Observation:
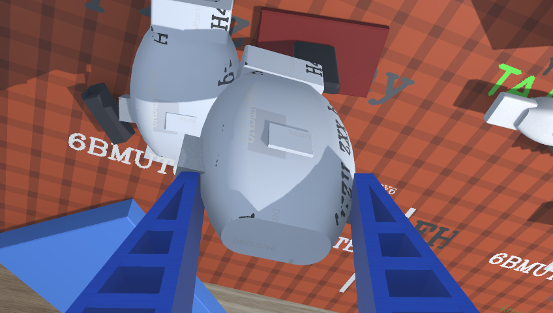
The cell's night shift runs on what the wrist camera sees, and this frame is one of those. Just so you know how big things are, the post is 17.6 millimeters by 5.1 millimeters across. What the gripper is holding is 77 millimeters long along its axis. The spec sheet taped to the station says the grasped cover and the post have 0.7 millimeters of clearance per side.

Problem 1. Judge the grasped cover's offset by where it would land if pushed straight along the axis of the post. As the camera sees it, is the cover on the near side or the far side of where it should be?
the near side

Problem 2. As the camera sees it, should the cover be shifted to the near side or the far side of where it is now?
the far side

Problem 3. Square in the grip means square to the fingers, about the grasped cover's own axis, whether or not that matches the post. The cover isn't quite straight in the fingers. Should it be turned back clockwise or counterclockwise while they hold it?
It should be turned back counterclockwise, 17 degrees.

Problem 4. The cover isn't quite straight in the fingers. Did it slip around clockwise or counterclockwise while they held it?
It slipped around clockwise, 17 degrees.

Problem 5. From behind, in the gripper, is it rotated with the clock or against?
with

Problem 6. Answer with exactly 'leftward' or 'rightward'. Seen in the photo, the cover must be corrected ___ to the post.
rightward

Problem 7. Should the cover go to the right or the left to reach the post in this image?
The right

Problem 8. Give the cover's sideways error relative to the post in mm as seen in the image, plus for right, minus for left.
-14.2 mm

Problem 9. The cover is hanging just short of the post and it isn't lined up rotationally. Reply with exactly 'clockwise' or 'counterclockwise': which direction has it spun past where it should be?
clockwise
